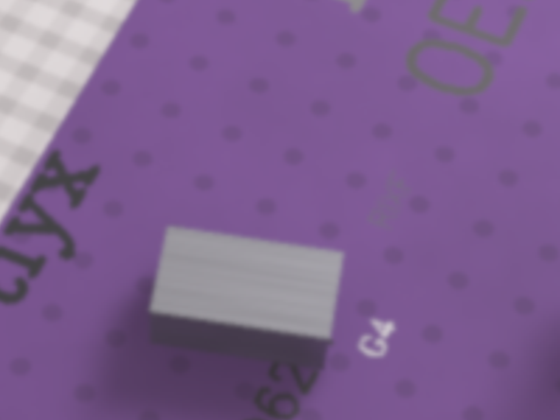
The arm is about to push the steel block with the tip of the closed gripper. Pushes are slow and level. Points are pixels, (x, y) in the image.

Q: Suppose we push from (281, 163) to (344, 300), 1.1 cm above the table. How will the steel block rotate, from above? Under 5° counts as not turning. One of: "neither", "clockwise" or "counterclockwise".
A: clockwise
